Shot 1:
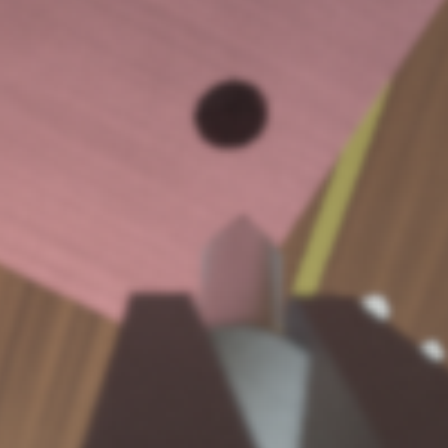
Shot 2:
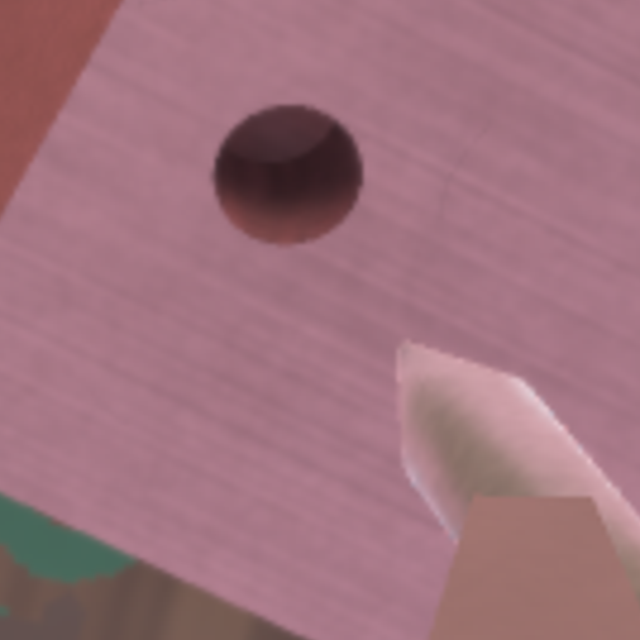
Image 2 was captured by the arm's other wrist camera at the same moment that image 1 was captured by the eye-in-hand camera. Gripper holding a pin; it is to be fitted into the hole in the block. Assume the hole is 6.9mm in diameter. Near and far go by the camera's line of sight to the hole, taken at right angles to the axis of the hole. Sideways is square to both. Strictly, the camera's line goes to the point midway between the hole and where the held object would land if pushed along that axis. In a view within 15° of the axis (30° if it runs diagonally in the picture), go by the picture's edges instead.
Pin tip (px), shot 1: (242, 218)
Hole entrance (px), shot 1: (231, 115)
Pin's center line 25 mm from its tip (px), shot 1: (235, 359)
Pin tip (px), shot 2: (406, 352)
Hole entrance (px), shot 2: (287, 175)
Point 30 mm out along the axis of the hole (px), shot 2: (347, 445)
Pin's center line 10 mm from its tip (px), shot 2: (486, 455)
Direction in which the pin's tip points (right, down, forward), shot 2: [-0.18, -0.38, 0.91]
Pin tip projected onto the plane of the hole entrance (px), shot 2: (353, 160)
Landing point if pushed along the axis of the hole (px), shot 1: (197, 122)
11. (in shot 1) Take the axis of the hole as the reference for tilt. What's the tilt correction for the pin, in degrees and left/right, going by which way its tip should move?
10° left
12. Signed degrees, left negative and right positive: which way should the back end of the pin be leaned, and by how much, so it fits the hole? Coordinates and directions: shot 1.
+10°
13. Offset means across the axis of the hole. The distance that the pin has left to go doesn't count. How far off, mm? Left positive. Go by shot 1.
3.0 mm
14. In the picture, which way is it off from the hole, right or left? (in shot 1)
left
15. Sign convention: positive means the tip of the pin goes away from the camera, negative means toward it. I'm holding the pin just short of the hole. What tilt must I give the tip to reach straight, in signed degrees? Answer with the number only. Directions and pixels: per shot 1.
-6
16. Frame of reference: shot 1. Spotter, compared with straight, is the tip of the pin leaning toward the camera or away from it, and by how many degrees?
Away from the camera, 6°
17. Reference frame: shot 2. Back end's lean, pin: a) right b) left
a
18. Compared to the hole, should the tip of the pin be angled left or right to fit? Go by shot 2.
Right.
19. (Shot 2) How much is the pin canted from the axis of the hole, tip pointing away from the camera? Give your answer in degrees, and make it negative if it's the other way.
-3
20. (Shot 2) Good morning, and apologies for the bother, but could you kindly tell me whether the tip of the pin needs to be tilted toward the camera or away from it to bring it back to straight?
Away
